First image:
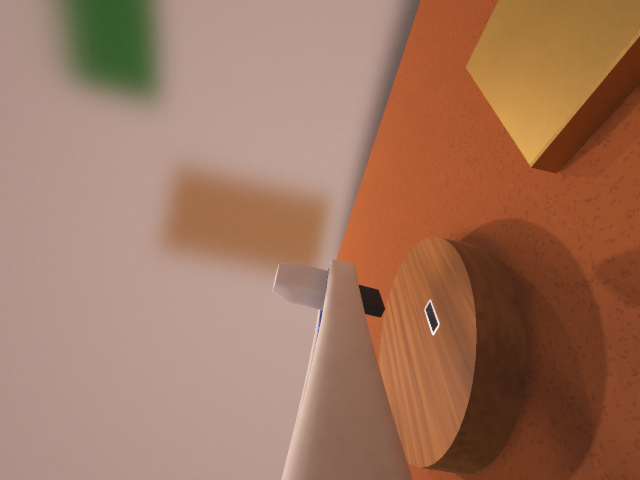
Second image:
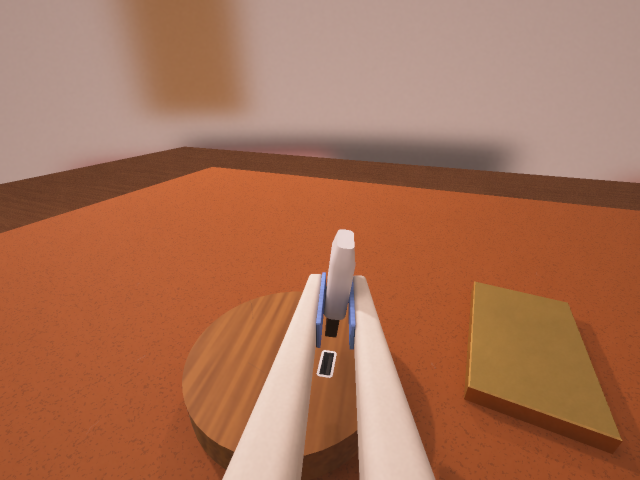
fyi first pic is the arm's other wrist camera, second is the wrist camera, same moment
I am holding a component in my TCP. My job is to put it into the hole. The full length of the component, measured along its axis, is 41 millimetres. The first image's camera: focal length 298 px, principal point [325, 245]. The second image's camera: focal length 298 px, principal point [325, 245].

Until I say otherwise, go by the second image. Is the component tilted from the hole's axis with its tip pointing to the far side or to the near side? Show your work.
Tip at [331, 325]
30 mm back along its center line: [341, 264]
If it were straight, that would be at [332, 261]
The difference has a component of 2.9 px to the near side
At about 1.45 px/mm, that's 2.9 / 1.45 = 2.0 mm
Its rear end leans asin(2.0 / 30) = 4° that way, so its tip points to the far side
Answer: Far side
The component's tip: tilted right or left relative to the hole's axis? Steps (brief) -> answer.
Tip at [331, 325]
30 mm back along its center line: [341, 264]
If it were straight, that would be at [332, 261]
The difference has a component of 8.8 px right
At about 2.84 px/mm, that's 8.8 / 2.84 = 3.1 mm
Its rear end leans asin(3.1 / 30) = 6° that way, so its tip points left
Answer: Left
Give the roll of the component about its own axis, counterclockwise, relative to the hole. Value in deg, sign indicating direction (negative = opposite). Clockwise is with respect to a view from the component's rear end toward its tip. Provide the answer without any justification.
7
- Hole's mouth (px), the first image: [431, 316]
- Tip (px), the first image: [379, 303]
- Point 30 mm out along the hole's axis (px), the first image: [356, 302]
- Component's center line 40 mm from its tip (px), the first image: [277, 277]
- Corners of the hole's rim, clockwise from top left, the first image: [430, 301], [438, 324], [433, 332], [425, 309]
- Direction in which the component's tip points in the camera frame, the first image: [0.95, 0.26, 0.17]
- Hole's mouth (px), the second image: [327, 363]
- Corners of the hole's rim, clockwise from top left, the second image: [324, 351], [334, 353], [330, 375], [318, 374]
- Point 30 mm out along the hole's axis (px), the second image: [327, 308]
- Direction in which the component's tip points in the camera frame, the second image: [-0.11, 0.85, 0.52]
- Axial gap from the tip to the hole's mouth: 21.3 mm
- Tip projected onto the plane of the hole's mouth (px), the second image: [330, 363]
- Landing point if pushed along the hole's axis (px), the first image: [433, 313]
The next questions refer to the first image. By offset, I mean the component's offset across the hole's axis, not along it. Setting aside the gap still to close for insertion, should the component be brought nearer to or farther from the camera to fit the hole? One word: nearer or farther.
farther
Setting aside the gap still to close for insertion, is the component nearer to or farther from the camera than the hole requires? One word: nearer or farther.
nearer
